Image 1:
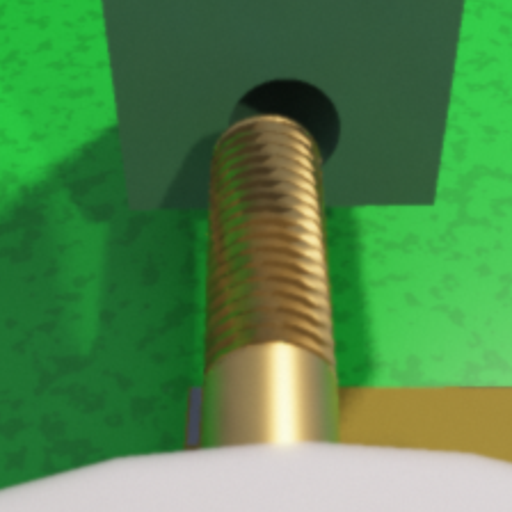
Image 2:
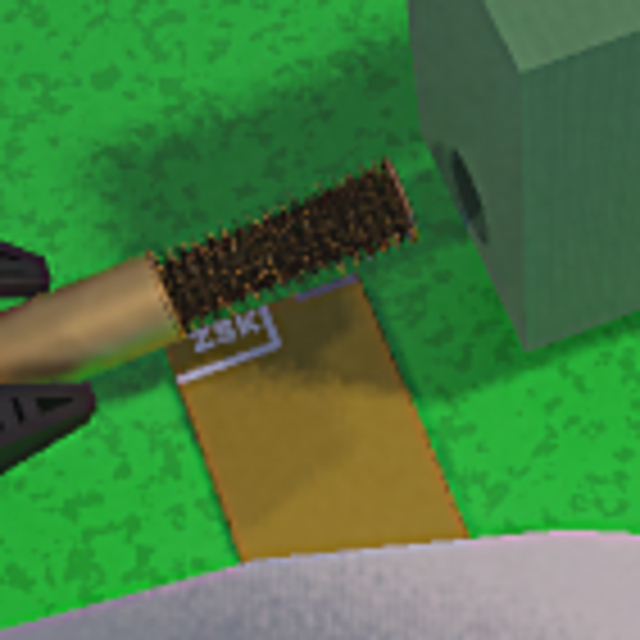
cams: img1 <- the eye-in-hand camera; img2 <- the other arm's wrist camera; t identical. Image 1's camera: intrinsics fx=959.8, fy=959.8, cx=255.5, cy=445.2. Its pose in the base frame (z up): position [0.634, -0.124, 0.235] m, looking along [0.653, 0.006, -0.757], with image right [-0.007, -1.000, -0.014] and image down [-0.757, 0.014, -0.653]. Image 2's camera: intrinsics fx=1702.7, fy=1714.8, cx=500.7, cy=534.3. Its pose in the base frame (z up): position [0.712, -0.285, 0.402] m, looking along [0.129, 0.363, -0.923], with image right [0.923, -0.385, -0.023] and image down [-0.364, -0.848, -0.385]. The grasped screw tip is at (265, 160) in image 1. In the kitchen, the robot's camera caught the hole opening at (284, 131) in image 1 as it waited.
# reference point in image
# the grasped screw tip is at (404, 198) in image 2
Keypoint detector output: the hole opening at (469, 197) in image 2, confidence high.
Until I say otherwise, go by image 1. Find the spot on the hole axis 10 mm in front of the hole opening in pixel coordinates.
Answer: (286, 168)
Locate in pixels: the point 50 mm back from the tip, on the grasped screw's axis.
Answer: (271, 435)
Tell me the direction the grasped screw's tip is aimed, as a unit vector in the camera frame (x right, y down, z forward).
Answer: [-0.01, -0.80, 0.61]
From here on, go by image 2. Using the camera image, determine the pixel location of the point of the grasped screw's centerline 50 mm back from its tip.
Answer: (129, 309)
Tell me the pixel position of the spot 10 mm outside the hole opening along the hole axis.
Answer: (415, 217)
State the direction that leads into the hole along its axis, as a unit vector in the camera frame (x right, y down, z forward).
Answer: [0.92, -0.36, 0.13]
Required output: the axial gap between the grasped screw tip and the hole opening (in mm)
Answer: 10.7 mm
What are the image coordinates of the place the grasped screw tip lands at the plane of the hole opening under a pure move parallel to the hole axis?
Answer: (462, 177)
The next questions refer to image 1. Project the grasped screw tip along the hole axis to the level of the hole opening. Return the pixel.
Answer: (264, 120)
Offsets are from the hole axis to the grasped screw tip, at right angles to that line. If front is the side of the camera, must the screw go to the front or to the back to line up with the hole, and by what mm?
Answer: To the back, 2.0 mm.
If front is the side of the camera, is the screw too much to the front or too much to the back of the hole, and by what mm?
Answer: Too much to the front, 2.0 mm.
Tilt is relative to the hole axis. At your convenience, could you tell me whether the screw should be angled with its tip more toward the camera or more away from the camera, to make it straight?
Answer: Away
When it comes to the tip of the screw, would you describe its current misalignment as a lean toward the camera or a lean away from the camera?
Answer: Toward
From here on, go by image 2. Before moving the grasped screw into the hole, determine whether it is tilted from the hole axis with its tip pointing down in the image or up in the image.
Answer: up
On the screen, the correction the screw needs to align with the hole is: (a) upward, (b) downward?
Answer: (b) downward
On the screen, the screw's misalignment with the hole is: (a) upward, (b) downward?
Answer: (a) upward
